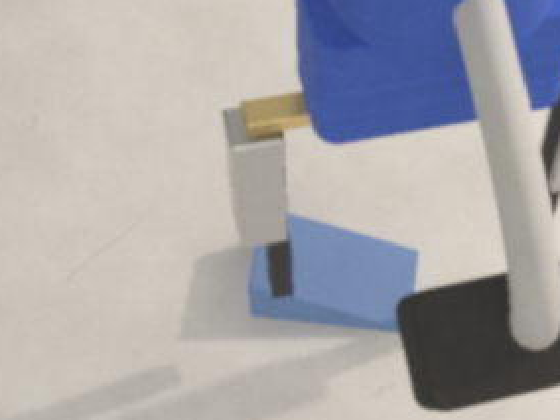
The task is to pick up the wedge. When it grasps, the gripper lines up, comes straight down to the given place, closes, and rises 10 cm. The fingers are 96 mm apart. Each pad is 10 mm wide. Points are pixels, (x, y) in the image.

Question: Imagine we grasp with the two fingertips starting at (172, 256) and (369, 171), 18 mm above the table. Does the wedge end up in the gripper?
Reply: No.
